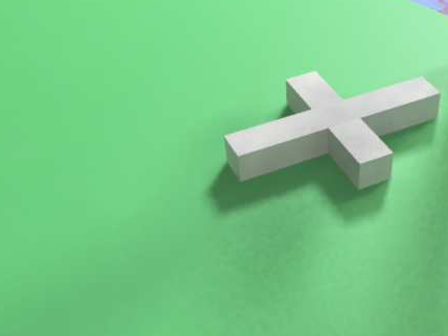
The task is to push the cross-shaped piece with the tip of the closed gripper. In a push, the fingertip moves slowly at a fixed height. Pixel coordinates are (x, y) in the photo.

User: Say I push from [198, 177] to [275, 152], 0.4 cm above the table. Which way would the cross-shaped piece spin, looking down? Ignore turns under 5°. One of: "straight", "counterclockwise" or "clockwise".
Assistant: straight
